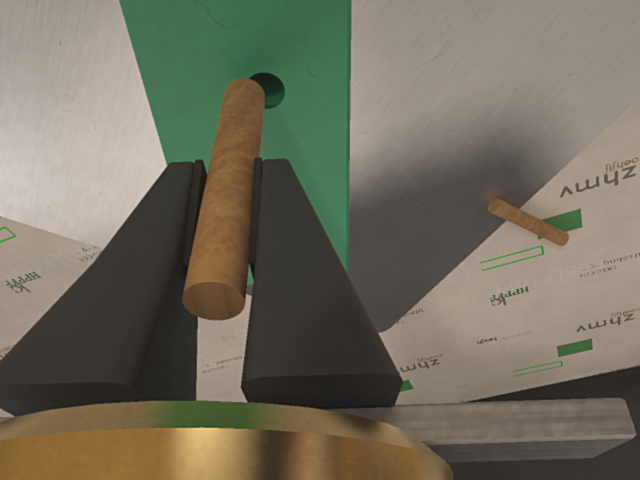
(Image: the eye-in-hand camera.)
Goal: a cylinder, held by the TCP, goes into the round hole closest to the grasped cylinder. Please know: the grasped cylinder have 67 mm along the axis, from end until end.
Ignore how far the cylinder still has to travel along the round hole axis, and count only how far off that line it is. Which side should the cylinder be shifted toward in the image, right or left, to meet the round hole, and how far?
Right, 5.1 mm
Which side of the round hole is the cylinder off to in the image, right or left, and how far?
Left, 5.1 mm
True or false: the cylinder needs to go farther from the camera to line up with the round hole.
True
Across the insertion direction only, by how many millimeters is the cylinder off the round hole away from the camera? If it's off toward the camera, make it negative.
-1.4 mm
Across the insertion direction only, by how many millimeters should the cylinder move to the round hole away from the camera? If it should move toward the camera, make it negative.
+1.4 mm
